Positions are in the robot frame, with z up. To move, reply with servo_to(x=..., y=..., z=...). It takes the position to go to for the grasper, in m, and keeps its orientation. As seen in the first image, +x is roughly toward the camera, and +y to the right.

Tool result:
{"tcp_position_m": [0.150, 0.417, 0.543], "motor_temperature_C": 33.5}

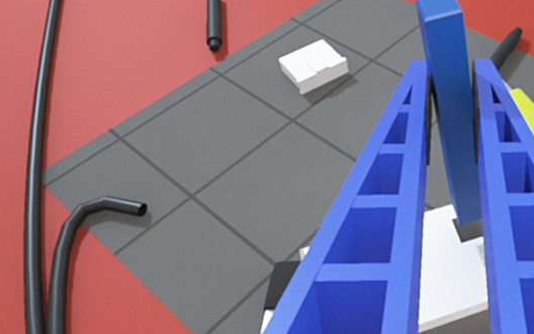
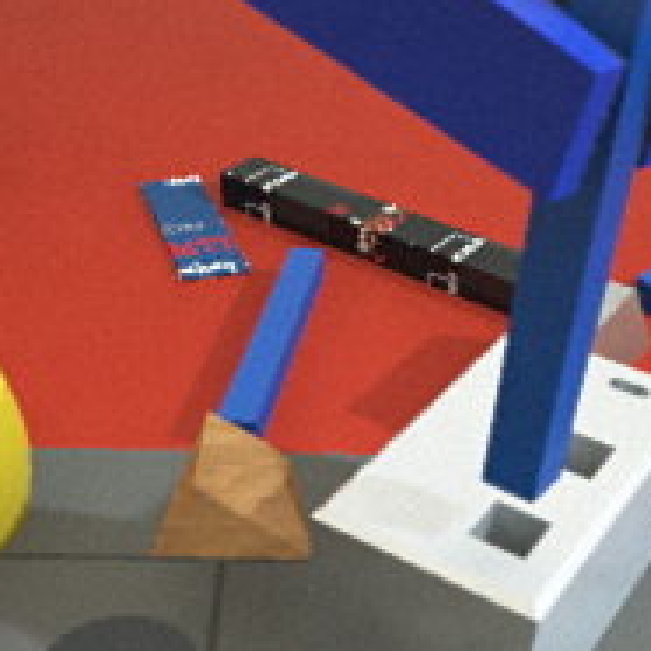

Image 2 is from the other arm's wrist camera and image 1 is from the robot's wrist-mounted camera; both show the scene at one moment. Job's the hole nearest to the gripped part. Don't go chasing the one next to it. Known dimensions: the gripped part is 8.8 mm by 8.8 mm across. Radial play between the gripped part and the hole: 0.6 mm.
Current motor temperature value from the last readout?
33.5 C
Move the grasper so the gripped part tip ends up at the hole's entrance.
servo_to(x=0.150, y=0.418, z=0.534)
